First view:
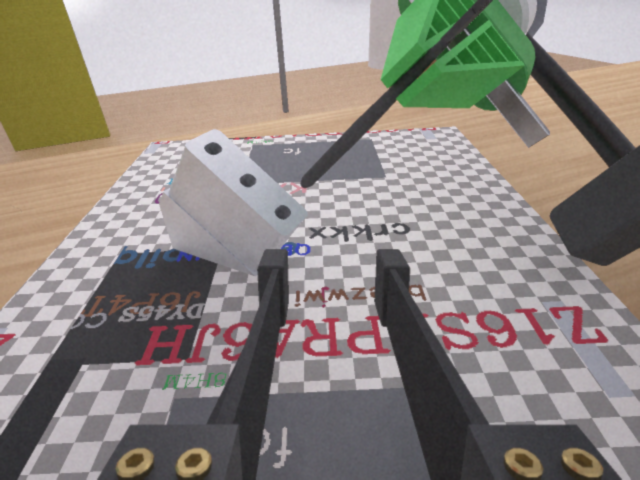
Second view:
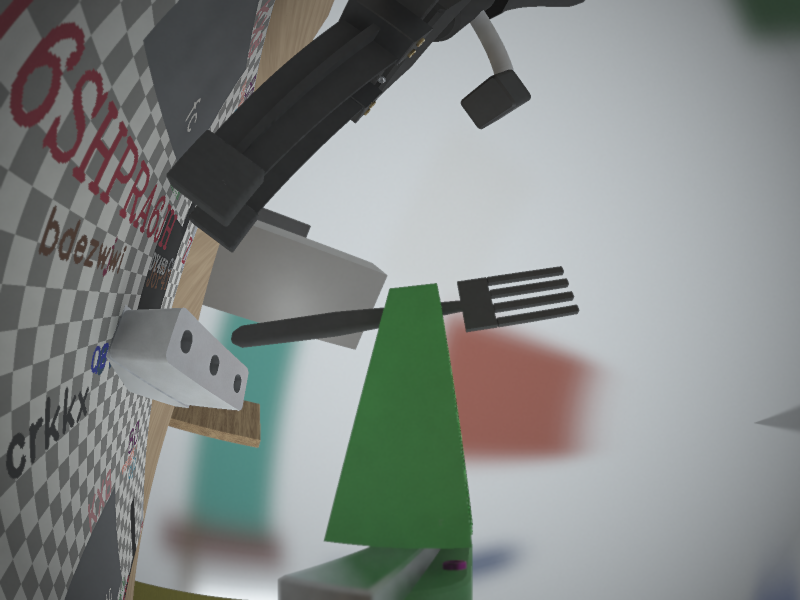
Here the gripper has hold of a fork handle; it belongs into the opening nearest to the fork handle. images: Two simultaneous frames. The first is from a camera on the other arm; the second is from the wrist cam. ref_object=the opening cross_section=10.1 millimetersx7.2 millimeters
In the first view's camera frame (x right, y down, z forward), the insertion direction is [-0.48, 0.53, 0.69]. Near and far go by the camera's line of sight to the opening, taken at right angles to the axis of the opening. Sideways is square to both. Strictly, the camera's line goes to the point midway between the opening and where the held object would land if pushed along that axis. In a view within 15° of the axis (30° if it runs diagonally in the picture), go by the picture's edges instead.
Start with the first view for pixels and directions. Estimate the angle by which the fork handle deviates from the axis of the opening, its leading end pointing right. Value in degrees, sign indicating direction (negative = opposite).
-6
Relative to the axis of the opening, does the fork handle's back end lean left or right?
right
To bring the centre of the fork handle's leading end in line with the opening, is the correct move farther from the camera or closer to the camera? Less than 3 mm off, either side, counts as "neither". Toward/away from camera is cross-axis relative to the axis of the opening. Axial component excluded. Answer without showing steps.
neither
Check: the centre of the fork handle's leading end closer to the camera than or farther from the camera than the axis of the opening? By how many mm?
closer, 2 mm
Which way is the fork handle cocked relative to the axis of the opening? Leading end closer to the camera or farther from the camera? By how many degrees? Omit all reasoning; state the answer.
farther, 4°
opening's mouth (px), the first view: (282, 212)
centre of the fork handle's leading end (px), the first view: (304, 184)
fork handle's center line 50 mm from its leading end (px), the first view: (376, 111)
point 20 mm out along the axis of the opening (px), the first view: (301, 187)
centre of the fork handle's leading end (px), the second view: (234, 337)
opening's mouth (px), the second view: (186, 341)
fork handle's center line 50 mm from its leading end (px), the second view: (358, 320)
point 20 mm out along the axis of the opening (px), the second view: (225, 342)
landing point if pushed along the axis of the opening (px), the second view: (186, 337)
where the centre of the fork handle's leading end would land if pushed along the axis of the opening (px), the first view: (282, 214)
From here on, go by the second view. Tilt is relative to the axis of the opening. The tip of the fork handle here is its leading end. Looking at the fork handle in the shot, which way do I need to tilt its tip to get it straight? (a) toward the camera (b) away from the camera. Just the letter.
a
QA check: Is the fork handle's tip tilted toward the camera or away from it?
The tip is tilted 4° away from the camera.
